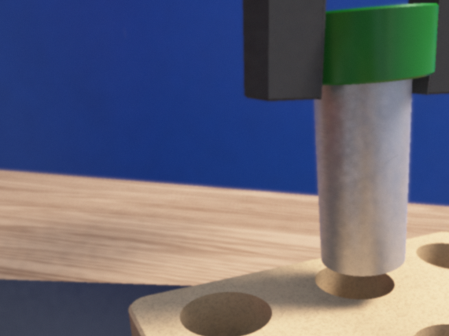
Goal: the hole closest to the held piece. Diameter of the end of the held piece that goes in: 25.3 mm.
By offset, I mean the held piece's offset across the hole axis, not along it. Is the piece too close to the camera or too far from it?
Too close

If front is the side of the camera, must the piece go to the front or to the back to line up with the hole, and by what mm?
To the back, 6.1 mm.

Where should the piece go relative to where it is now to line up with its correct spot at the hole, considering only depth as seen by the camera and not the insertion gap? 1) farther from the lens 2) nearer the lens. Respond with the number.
1

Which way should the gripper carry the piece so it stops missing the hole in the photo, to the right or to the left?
It should carry it to the left.

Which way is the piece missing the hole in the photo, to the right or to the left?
It's missing it to the right.

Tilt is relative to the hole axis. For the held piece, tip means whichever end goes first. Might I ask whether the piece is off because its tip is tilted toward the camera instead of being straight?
No

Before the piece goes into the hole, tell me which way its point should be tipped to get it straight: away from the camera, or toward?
Toward

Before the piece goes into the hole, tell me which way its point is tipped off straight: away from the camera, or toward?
Away

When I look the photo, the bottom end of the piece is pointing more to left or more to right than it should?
right

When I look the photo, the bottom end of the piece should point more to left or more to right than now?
left

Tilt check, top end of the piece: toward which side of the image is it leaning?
Left
